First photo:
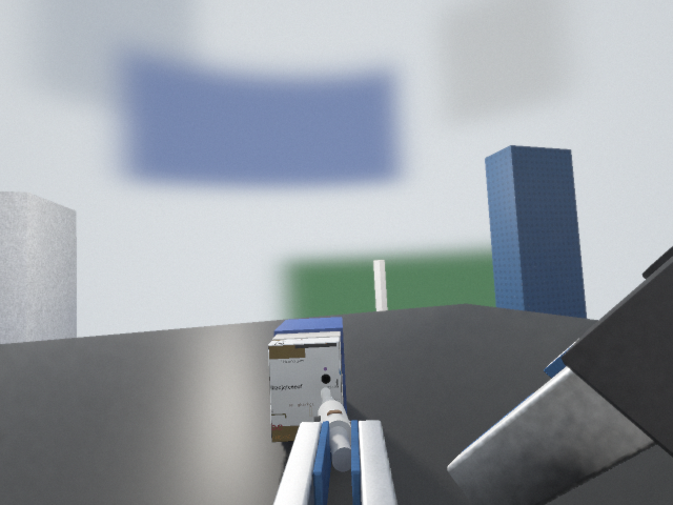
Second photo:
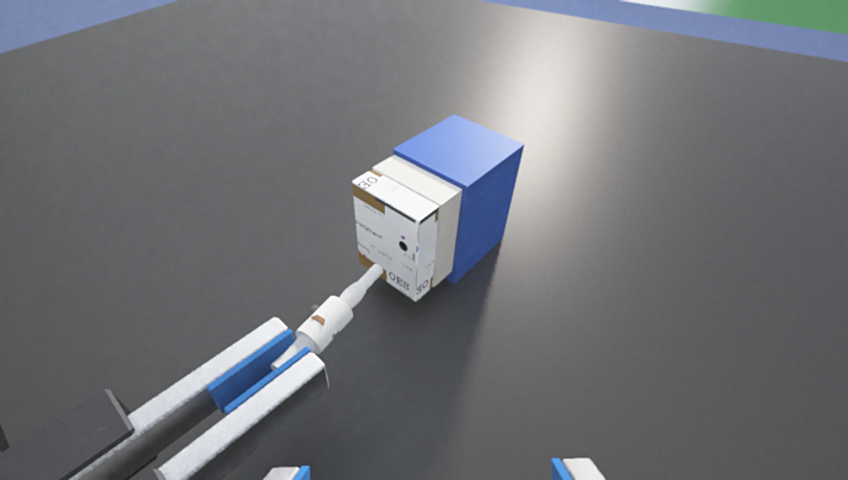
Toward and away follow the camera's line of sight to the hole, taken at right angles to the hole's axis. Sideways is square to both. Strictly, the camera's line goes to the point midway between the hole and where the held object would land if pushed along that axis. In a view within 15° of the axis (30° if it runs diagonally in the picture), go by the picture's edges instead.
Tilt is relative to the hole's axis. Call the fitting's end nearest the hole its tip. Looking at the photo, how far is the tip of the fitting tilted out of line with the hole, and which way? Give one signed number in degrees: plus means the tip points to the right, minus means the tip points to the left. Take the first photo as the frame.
-8°
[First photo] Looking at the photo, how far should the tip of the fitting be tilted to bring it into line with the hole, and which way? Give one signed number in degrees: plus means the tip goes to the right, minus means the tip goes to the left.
8°
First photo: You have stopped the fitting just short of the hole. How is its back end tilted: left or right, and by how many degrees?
Right, 8°
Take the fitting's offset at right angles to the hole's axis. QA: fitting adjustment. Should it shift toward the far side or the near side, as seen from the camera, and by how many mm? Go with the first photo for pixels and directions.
Near side, 1.4 mm
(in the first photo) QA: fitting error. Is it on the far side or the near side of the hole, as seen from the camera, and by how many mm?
Far side, 1.4 mm
